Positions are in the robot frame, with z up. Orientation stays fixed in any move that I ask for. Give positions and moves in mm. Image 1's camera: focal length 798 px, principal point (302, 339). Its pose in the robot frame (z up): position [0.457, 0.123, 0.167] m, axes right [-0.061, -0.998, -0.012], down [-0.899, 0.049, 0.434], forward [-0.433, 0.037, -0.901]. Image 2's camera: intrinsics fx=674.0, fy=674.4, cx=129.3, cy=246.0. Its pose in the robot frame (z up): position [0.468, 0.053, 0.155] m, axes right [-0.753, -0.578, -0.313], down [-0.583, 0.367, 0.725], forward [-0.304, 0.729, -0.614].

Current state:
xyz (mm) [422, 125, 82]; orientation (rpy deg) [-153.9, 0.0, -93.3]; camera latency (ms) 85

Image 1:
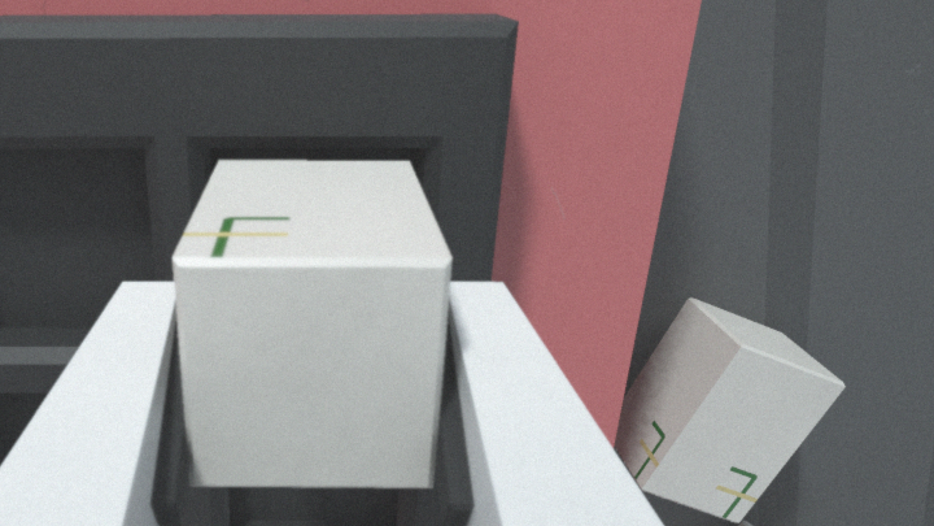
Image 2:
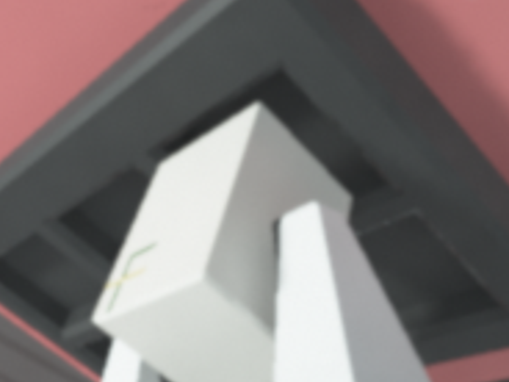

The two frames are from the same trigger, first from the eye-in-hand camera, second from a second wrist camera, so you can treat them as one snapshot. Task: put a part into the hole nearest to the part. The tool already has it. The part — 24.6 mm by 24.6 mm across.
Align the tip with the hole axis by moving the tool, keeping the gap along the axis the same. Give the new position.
[419, 125, 82]
